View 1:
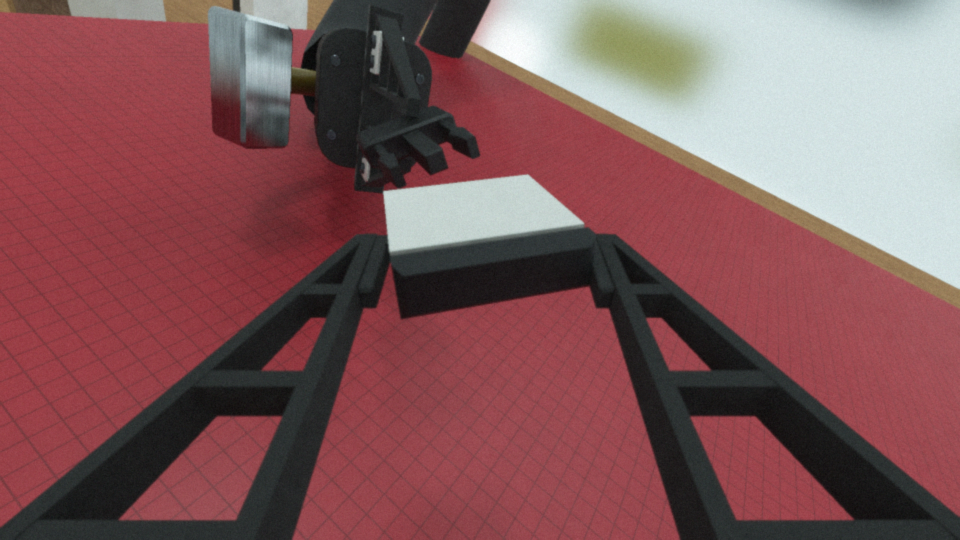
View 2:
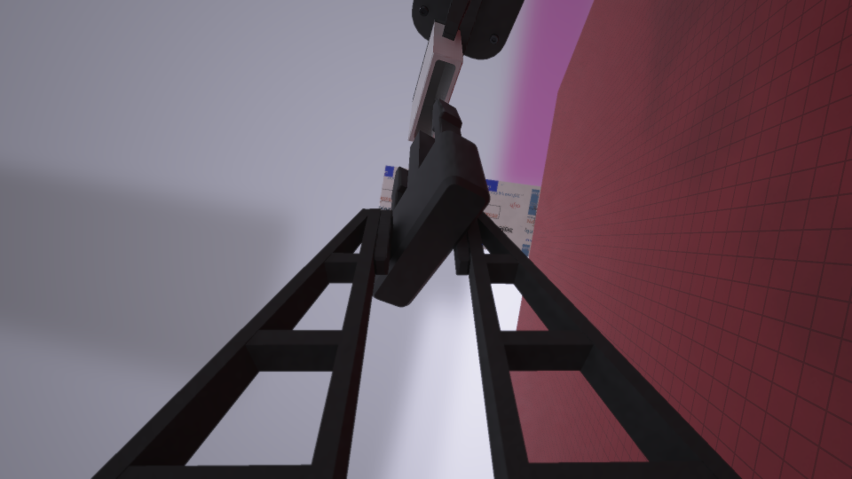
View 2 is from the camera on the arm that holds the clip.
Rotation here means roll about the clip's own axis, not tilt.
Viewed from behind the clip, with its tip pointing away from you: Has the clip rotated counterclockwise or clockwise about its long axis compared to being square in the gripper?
Clockwise
